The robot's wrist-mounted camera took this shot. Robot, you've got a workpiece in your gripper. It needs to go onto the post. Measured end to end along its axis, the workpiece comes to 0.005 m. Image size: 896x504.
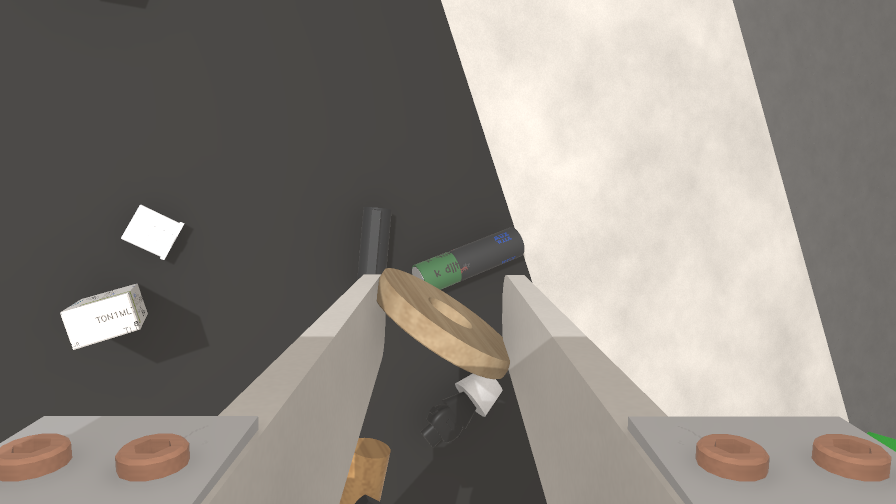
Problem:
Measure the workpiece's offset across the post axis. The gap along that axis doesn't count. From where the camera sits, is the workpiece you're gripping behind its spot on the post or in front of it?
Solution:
Behind

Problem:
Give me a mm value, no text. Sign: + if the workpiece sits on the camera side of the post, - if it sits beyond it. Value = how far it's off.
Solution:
-0.7

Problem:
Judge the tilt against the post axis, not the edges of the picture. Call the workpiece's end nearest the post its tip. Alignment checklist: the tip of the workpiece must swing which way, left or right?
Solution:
right

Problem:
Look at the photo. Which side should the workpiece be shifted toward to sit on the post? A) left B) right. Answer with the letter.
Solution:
A
